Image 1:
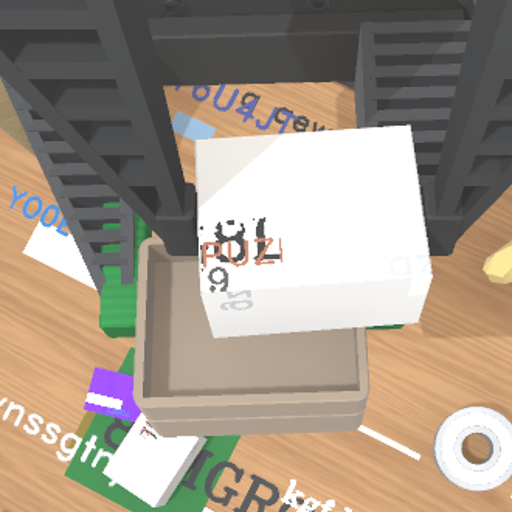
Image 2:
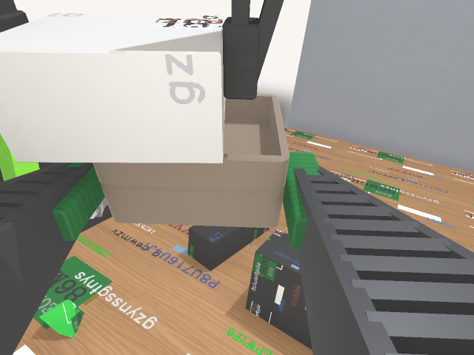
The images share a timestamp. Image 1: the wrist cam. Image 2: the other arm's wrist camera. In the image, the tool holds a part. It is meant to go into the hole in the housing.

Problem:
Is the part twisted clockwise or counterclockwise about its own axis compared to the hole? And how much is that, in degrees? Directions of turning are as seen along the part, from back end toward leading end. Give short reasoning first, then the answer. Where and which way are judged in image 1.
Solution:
Across its leading end, its midline runs from [210, 267] to [407, 253]
Matched to the hole, that would run from [210, 263] to [408, 257]
So it's rolled about 3° counterclockwise
Answer: counterclockwise, 3 degrees
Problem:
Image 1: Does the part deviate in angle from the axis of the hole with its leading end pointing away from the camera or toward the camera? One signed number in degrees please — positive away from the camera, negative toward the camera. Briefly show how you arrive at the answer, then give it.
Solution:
Leading end at [309, 260]
20 mm back along its center line: [309, 210]
If it were straight, that would be at [309, 210]
The difference has a component of 0.0 px away from the camera
At about 4.63 px/mm, that's 0.0 / 4.63 = 0.0 mm
Its back end leans asin(0.0 / 20) = 0° that way
Answer: 0
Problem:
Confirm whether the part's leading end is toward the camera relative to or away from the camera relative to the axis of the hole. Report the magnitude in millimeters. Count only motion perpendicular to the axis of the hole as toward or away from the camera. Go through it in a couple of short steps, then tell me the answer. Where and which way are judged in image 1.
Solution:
Image 1: leading end at [309, 260], hole at [250, 315]
Image 2: leading end at [140, 125], hole at [198, 118]
Let g be the gap along the axis, d the offset away from image 1's camera, and s the offset to the right in image 1
s ≈ 13.4 mm
In image 1 it looks 9.4 mm out along the axis: 0.41 g + 0.91 d - 0.09 s = 9.4
In image 2 it looks -1.0 mm out along the axis: 0.89 g - 0.45 d + 0.05 s = -1.0
Solving: g = 3.3 mm, d = 10.2 mm
Answer: away, 10.2 mm
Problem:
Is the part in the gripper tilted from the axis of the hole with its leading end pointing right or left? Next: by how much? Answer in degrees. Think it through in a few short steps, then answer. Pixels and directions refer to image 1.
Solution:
Leading end at [309, 260]
20 mm back along its center line: [309, 210]
If it were straight, that would be at [309, 210]
The difference has a component of 0.0 px right
At about 5.29 px/mm, that's 0.0 / 5.29 = 0.0 mm
Its back end leans asin(0.0 / 20) = 0° that way
Answer: 0 degrees
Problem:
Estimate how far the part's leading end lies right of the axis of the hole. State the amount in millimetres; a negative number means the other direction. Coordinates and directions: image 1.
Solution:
+13.4
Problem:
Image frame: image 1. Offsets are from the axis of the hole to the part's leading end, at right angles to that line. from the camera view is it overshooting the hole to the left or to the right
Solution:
to the right
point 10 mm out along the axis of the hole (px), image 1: [247, 295]
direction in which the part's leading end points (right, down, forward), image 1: [0.00, 0.34, 0.94]
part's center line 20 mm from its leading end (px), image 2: [122, 39]
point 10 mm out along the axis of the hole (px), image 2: [196, 84]
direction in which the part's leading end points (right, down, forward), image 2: [-0.02, 0.78, 0.62]
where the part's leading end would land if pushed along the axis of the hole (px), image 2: [143, 136]
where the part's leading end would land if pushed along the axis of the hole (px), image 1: [309, 267]
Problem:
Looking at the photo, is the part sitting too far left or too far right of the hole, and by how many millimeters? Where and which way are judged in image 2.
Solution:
Too far left, 15.3 mm
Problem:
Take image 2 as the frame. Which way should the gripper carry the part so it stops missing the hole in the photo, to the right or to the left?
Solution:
It should carry it to the right.
